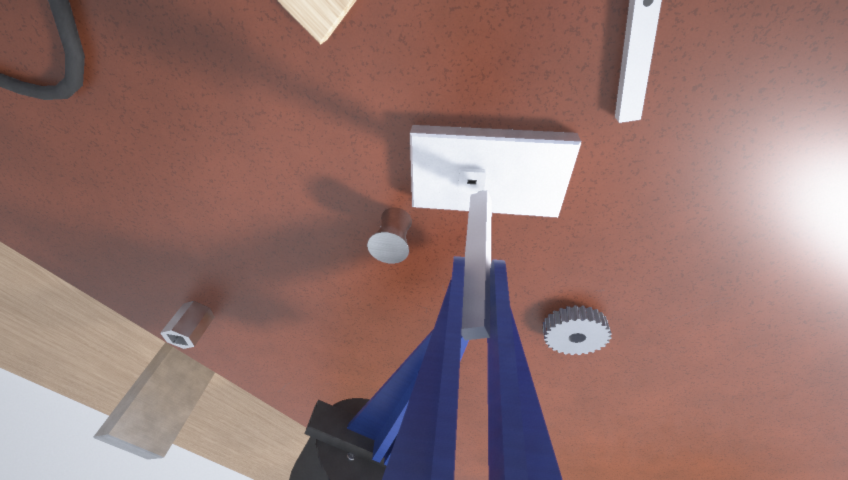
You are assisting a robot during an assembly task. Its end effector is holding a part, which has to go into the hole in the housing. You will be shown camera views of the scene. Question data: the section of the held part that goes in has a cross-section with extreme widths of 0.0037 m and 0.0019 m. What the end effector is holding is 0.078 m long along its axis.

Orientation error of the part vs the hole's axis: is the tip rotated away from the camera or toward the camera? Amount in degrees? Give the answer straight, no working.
0 degrees
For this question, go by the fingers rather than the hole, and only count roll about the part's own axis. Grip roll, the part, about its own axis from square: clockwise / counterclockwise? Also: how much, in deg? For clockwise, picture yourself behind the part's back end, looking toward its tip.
Unclear from this view: probably between 3 degrees counterclockwise and 38 degrees counterclockwise. I'd look again from closer, or from another side.
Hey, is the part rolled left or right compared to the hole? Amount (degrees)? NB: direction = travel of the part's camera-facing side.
Unclear from this view: somewhere between 33 degrees left and 2 degrees right. I'd look again from closer, or from another side.
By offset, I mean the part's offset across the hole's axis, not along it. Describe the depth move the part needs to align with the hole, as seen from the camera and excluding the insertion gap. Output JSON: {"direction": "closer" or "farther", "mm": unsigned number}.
{"direction": "closer", "mm": 4.0}
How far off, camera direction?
4.0 mm too far from the camera.
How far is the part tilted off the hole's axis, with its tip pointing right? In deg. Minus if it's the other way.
1
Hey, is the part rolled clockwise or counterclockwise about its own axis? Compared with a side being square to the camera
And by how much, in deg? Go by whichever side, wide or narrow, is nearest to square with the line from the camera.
Can't tell exactly from this view: probably between 6 degrees counterclockwise and 41 degrees counterclockwise. A closer look or another angle would help.
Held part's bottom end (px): (481, 191)
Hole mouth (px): (471, 182)
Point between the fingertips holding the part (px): (476, 268)
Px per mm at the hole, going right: 2.2
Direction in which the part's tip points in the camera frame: [0.15, -0.65, 0.74]
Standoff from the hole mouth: 1.8 mm
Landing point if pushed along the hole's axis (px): (481, 189)
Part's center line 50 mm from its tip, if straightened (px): (480, 267)
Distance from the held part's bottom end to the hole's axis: 6.0 mm
